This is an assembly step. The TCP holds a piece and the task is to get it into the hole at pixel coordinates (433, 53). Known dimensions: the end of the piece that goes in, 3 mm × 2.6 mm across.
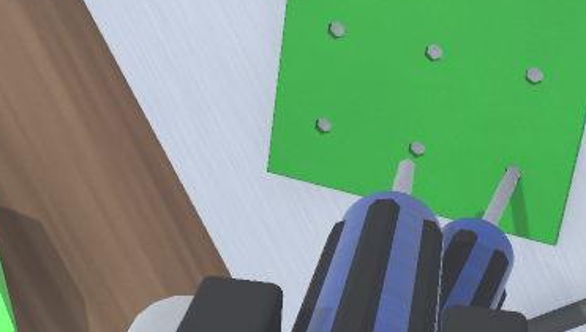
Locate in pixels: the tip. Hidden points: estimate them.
(406, 166)

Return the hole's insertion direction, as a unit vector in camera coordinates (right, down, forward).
[0.28, -0.40, 0.87]

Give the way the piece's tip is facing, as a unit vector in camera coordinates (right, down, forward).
[0.08, -0.29, 0.95]

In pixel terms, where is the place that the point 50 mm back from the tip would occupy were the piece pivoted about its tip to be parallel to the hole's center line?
(313, 298)

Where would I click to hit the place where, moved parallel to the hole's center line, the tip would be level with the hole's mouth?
(462, 87)

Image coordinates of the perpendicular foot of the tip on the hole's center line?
(372, 126)

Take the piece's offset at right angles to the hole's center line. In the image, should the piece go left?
Yes

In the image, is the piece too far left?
No

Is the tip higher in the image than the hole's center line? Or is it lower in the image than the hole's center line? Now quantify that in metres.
Lower, 0.0067 m

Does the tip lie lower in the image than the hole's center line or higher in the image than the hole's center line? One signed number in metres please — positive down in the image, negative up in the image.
0.0067

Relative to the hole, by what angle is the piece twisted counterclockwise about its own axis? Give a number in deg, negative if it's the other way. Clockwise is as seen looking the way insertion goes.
4

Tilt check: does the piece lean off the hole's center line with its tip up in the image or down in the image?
Down

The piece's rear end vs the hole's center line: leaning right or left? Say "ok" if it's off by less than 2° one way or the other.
Right

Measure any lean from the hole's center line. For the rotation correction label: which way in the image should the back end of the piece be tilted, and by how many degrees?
Left, 11°
